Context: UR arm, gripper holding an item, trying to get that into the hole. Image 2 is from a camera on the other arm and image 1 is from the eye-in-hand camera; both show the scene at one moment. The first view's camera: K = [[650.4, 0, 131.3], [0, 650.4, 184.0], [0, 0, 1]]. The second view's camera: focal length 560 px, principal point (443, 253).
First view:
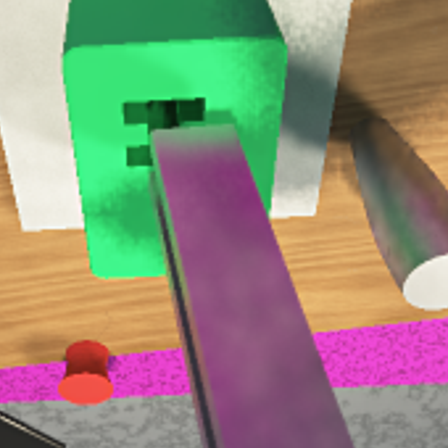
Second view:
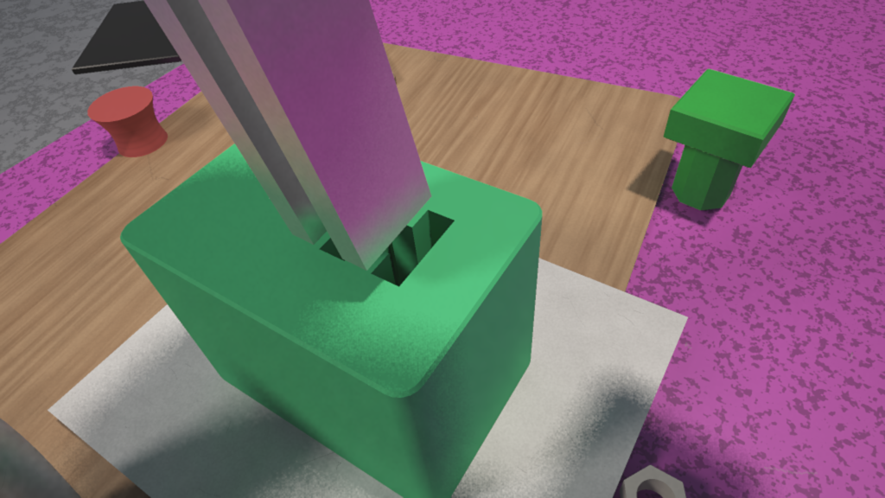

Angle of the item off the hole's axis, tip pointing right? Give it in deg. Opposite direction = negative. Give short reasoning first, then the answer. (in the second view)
Tip at (361, 215)
30 mm back along its center line: (307, 101)
If it were straight, that would be at (330, 94)
The difference has a component of 24.0 px left
At about 5.7 px/mm, that's 24.0 / 5.7 = 4.2 mm
Its rear end leans asin(4.2 / 30) = 8° that way, so its tip points right
=> 8

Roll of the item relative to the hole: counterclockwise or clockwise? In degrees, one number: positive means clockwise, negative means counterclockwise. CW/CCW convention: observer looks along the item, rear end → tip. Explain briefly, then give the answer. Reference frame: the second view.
Across its tip, its midline runs from (327, 251) to (392, 181)
Matched to the hole, that would run from (330, 252) to (390, 181)
So it's rolled about 3° clockwise
=> 3

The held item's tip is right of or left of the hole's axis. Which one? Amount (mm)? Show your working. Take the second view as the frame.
Tip at (361, 215), hole at (387, 234)
Gap along the axis ≈ 11.6 mm
Pushed straight in, it lands at (370, 251)
Its miss has a component of 20.3 px left
Scale that way ≈ 4.26 px/mm
Offset = 20.3 / 4.26 = 4.8 mm
=> Left, 4.8 mm

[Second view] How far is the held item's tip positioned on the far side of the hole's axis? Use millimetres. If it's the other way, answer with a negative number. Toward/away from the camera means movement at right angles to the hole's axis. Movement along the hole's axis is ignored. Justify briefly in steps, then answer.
The second view: tip at (361, 215), hole at (387, 234)
The first view: tip at (189, 157), hole at (164, 133)
Let g be the gap along the axis, d the offset away from the second view's camera, and s the offset to the right in the second view
s ≈ -4.8 mm
In the second view it looks 5.2 mm out along the axis: 0.7 g + 0.71 d + 0.02 s = 5.2
In the first view it looks 6.2 mm across the axis (right is positive): -0.73 d - 0.68 s = 6.2
Solving: g = 11.6 mm, d = -4.0 mm
=> -4.0
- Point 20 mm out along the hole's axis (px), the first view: (168, 176)
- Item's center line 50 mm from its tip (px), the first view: (231, 306)
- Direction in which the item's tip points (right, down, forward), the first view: [-0.13, -0.70, 0.70]
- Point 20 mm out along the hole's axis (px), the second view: (373, 169)
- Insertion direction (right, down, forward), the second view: [0.07, 0.66, 0.74]
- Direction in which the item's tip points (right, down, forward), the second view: [0.21, 0.62, 0.76]
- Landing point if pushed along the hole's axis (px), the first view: (185, 133)
